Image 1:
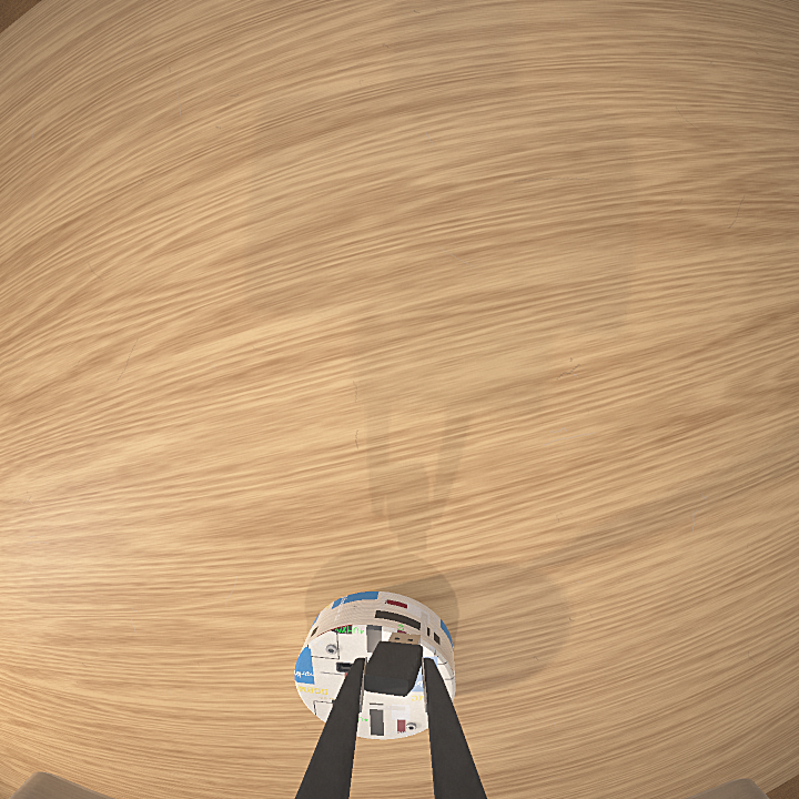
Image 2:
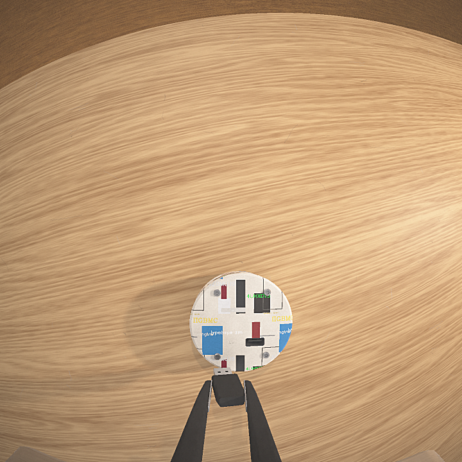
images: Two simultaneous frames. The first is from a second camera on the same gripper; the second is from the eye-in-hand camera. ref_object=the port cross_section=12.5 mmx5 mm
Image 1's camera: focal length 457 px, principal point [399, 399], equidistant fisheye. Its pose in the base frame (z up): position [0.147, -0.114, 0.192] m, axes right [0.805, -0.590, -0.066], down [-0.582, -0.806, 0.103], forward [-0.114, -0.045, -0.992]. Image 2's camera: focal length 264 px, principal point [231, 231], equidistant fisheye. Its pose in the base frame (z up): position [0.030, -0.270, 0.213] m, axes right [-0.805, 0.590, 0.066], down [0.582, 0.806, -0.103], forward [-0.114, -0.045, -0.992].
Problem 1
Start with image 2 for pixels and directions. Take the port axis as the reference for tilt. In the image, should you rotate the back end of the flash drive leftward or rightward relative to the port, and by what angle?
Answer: Leftward, 6°

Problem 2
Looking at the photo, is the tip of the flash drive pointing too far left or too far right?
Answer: It's pointing too far left.

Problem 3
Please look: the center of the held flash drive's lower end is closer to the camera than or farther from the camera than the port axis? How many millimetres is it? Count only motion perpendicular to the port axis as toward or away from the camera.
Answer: 14.3 mm farther

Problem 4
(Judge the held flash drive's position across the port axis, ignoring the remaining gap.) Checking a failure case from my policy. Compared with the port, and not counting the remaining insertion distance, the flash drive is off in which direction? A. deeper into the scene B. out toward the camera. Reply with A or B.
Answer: A

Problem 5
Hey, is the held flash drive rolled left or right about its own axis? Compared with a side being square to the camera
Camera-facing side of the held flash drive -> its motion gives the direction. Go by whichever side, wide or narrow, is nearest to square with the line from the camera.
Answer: Right

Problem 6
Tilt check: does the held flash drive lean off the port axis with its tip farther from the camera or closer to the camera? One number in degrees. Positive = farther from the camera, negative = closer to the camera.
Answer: -9

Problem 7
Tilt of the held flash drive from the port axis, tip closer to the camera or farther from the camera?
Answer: Closer

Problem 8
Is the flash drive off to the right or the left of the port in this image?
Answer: The left

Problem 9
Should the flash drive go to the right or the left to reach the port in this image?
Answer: The right
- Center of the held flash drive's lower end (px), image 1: [406, 637]
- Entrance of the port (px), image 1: [351, 668]
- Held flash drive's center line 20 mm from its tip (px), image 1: [396, 661]
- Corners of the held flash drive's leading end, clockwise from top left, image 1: [392, 631], [420, 634], [420, 643], [391, 640]
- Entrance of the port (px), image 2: [255, 342]
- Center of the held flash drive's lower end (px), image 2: [221, 370]
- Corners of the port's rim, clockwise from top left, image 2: [246, 339], [263, 338], [263, 344], [246, 345]
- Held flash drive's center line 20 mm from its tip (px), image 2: [226, 385]
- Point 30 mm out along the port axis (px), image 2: [262, 356]
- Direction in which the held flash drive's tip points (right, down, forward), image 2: [-0.20, -0.03, 0.98]
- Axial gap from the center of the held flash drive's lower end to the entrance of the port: 2.4 mm
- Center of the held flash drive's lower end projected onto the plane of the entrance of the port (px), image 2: [221, 369]
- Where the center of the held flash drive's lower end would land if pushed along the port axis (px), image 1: [406, 634]

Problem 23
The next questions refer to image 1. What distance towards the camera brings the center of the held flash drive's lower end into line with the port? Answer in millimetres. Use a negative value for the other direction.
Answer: -24.1

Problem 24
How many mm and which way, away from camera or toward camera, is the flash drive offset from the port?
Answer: 24.1 mm toward the camera.
